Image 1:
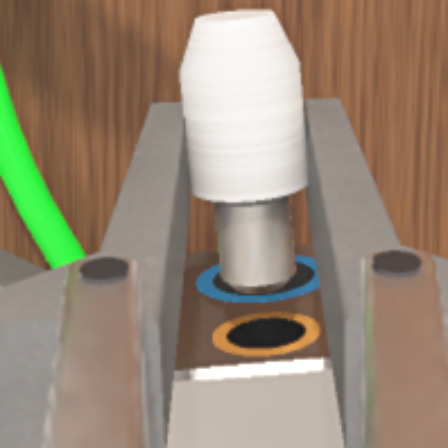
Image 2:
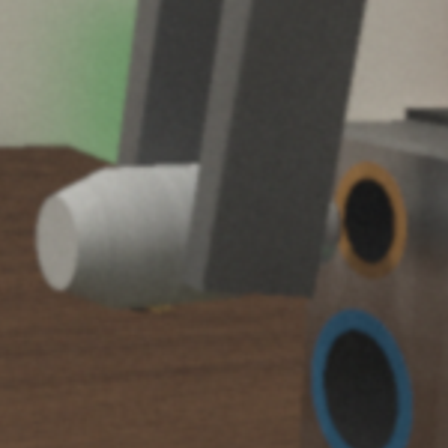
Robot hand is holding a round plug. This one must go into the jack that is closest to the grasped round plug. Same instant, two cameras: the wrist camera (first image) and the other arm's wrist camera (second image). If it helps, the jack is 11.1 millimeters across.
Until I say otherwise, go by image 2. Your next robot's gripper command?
It's lined up and straight, so guide it straight in.

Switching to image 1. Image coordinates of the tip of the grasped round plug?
(259, 283)

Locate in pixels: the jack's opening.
(266, 333)

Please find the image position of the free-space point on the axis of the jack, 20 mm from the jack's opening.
(253, 192)

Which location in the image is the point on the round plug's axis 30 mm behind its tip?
(239, 69)

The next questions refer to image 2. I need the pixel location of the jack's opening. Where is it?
(369, 220)

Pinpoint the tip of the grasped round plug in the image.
(324, 224)

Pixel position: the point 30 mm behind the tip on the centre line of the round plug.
(113, 238)

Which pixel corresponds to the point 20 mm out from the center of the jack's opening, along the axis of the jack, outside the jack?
(236, 229)

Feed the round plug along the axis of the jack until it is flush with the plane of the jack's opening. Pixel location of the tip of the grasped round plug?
(370, 221)

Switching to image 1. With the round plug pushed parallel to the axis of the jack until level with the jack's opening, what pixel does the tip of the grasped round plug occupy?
(264, 333)
